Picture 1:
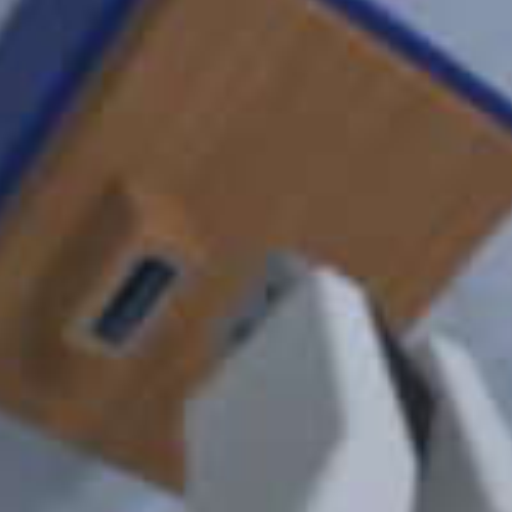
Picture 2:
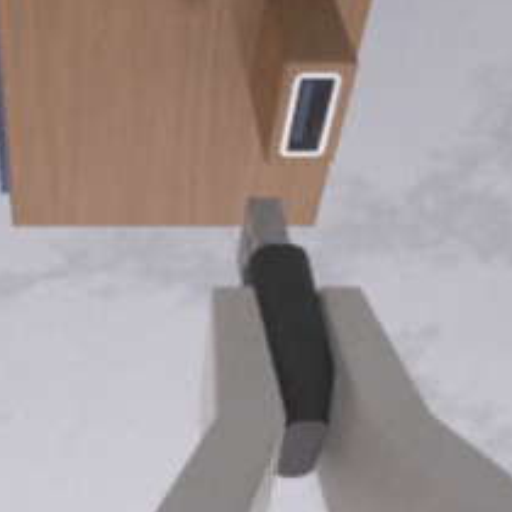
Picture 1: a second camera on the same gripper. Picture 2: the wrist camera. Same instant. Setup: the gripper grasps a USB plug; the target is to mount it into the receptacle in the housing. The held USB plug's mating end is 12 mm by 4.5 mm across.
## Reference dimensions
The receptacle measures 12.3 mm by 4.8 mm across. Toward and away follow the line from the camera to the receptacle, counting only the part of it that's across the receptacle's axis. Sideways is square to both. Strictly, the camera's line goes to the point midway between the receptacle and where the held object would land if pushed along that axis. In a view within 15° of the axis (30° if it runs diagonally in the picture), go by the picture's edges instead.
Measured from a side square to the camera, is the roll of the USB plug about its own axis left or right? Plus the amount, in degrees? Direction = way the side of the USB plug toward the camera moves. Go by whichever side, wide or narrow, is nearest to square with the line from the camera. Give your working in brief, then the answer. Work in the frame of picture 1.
Across its tip, its midline runs from (226, 339) to (294, 252)
Square to the camera, that would run from (209, 322) to (310, 270)
So it's rolled about 28° left
Answer: left, 28°
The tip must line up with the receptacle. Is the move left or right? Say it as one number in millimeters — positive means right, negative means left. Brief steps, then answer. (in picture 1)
Tip at (259, 296), receptacle at (132, 302)
Gap along the axis ≈ 10.6 mm
Pushed straight in, it lands at (237, 254)
Its miss has a component of 116.0 px right
Scale that way ≈ 8.73 px/mm
Offset = 116.0 / 8.73 = 13.3 mm
Answer: -13.3
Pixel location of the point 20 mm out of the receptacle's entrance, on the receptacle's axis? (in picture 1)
(161, 393)
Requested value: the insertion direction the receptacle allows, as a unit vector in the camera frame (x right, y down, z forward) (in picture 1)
[-0.10, -0.48, 0.87]
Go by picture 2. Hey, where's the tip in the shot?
(257, 228)
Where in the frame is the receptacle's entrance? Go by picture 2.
(309, 116)
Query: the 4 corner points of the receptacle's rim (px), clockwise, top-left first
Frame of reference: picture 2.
(300, 77), (336, 77), (318, 151), (284, 152)
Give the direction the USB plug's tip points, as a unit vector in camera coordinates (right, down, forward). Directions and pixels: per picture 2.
[0.00, -0.74, 0.67]
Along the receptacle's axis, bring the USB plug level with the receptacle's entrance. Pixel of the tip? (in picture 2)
(247, 179)
